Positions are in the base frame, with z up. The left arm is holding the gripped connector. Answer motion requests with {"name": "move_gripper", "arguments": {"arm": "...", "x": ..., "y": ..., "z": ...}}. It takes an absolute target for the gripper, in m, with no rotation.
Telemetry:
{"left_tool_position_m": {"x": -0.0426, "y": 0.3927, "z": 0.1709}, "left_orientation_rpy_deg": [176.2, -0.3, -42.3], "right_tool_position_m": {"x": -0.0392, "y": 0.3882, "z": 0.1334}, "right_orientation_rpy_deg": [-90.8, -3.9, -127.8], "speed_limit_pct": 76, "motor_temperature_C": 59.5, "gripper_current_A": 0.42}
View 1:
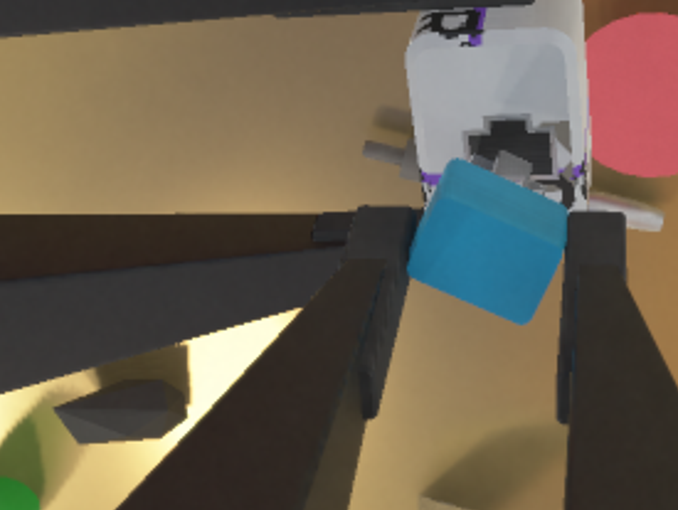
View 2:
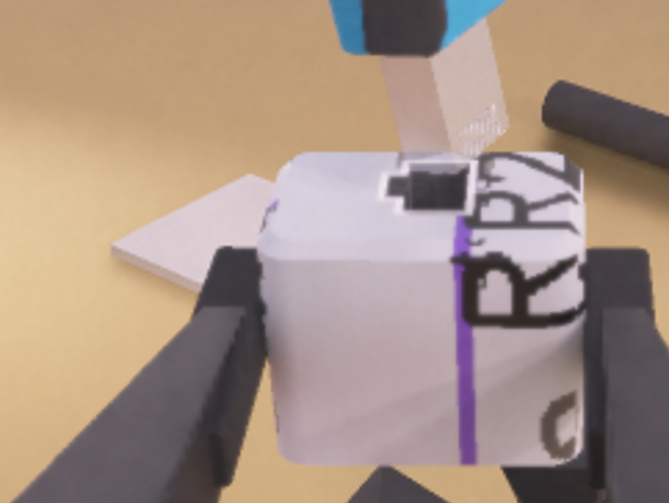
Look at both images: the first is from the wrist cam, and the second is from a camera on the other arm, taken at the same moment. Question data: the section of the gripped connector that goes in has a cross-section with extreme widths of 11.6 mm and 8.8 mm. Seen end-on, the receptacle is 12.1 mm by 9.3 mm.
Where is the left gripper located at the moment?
{"x": -0.0426, "y": 0.3927, "z": 0.1709}
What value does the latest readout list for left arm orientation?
[176.2, -0.3, -42.3]
